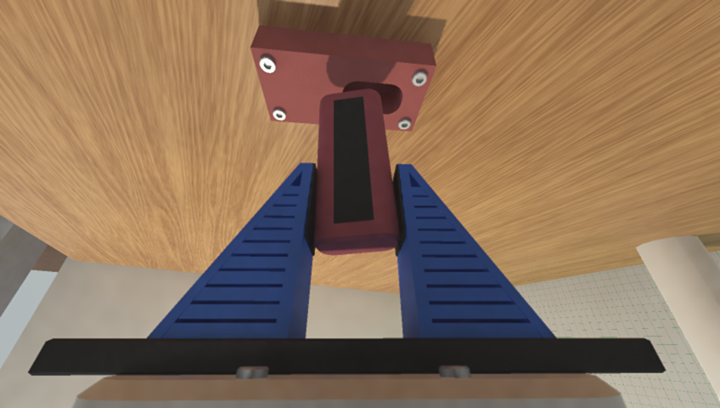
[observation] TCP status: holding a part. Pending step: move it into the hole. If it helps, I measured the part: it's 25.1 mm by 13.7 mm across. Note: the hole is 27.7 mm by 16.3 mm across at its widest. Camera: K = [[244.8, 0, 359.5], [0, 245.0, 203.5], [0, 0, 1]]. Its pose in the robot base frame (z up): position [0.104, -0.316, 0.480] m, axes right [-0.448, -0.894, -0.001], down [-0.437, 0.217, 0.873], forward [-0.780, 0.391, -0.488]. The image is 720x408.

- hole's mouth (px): (372, 98)
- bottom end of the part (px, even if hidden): (350, 104)
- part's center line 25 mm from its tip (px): (352, 151)
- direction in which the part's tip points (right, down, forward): [-0.05, -0.87, 0.48]
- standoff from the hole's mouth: 12 mm
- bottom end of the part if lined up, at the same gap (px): (372, 116)
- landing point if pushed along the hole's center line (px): (351, 86)
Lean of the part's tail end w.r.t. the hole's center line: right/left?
right
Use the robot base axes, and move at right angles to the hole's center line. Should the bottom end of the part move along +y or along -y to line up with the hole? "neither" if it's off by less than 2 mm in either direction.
-y
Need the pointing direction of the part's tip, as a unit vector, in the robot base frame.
[0.03, 0.04, -1.00]
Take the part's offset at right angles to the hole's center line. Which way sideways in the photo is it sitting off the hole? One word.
left
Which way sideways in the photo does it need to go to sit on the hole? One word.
right
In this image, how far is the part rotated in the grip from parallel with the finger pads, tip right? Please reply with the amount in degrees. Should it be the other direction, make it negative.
-2.9
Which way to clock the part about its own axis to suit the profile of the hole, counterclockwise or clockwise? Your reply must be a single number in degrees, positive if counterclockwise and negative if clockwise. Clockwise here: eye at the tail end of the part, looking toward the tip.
-12.4
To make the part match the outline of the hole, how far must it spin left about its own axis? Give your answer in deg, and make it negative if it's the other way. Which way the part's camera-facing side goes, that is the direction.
-12.4
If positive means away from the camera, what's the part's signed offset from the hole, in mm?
-6 mm
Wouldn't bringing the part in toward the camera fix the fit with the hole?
No
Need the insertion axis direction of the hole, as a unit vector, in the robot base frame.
[0.00, 0.00, -1.00]
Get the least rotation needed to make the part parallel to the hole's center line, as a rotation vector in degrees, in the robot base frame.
[-3, 2, 0]
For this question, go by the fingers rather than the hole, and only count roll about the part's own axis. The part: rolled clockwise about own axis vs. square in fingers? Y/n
no
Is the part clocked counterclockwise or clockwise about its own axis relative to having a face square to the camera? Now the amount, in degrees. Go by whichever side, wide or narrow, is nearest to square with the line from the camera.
6.4° counterclockwise
